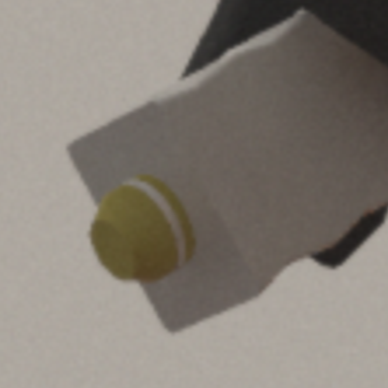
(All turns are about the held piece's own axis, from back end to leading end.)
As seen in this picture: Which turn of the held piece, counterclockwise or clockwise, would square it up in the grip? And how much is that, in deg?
16° counterclockwise
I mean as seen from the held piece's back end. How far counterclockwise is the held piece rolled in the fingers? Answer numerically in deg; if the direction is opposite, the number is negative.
16
